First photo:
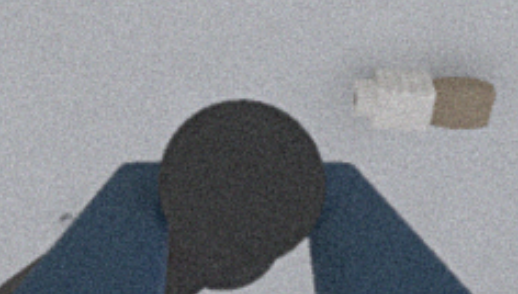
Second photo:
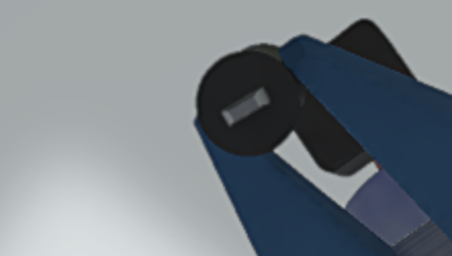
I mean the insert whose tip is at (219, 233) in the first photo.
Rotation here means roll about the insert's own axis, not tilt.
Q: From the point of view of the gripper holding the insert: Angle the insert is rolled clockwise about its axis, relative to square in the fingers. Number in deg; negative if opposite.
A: -7
